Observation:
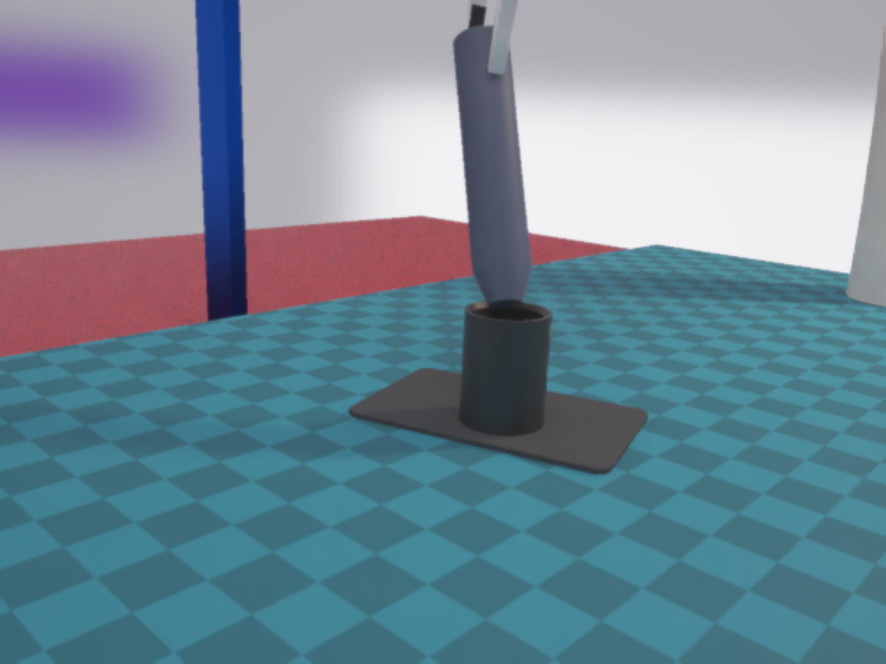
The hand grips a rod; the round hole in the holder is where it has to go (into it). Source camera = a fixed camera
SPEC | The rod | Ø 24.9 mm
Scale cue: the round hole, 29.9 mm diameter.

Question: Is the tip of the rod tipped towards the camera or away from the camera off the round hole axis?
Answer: towards
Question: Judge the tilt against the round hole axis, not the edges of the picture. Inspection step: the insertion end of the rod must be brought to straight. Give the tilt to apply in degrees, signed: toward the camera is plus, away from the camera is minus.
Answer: -27°
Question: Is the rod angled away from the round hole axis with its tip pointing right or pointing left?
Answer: right
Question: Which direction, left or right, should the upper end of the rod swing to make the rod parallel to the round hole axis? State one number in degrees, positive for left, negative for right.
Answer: -9
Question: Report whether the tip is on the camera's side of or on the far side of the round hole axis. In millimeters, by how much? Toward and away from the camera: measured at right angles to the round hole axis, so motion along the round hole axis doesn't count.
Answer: Unclear from this view: somewhere between 11.0 mm to the camera's side and 0.0 mm. I'd look again from closer, or from another side.
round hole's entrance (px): (508, 310)
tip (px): (505, 303)
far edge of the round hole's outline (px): (508, 302)
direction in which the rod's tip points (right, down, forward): [0.07, 0.97, -0.21]
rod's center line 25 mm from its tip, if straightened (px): (509, 243)
